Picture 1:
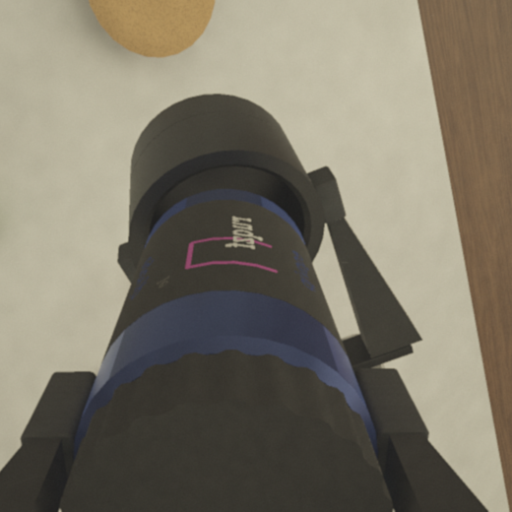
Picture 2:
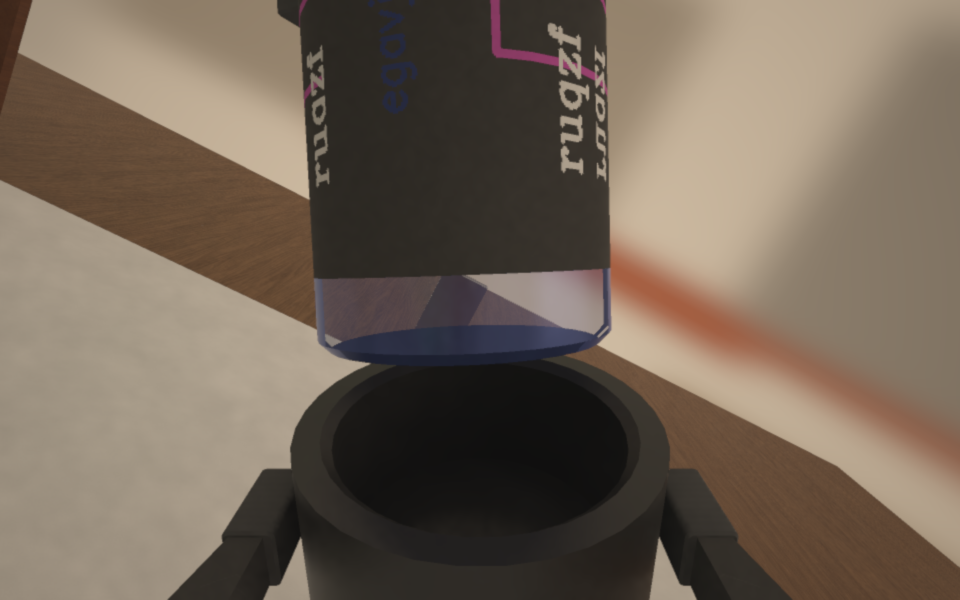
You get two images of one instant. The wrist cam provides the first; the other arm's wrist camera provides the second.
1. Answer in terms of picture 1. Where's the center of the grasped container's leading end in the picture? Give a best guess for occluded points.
(225, 265)
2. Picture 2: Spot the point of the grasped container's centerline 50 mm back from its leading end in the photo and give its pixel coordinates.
(456, 78)
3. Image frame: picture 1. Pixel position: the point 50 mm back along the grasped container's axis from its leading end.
(226, 350)
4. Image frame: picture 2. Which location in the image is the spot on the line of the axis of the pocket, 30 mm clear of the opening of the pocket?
(480, 277)
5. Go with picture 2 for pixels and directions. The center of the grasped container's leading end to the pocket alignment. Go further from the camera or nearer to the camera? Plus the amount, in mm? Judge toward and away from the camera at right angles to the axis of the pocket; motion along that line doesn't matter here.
Nearer, 2.4 mm
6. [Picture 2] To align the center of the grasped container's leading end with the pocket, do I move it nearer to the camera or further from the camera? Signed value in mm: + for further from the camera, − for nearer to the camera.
-2.4
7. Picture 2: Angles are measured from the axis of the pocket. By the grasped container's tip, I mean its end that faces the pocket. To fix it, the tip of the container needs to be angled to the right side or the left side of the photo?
It needs to be angled to the left side.
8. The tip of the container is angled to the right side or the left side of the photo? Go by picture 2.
It is angled to the right side.
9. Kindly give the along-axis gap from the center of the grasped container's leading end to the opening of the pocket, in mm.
16.3 mm
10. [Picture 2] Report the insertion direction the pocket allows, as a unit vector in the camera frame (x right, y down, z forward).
[0.00, 0.94, 0.34]
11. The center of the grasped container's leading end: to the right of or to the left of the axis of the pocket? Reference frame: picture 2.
Left
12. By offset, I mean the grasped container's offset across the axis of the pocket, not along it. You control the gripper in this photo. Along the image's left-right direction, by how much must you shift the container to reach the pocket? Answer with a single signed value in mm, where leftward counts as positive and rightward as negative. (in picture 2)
-2.8 mm
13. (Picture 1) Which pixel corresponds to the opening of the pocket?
(229, 239)
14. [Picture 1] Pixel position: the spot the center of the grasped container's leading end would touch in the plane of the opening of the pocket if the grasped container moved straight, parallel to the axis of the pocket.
(219, 237)
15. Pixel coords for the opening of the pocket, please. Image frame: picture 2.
(480, 419)
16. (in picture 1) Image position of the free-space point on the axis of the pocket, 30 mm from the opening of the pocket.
(242, 294)
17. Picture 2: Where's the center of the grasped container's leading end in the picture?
(465, 340)
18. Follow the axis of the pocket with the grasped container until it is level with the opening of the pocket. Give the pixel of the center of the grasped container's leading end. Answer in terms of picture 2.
(466, 412)
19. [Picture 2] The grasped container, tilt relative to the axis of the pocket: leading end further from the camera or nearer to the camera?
Nearer
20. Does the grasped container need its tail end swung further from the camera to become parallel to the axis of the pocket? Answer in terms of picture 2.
No
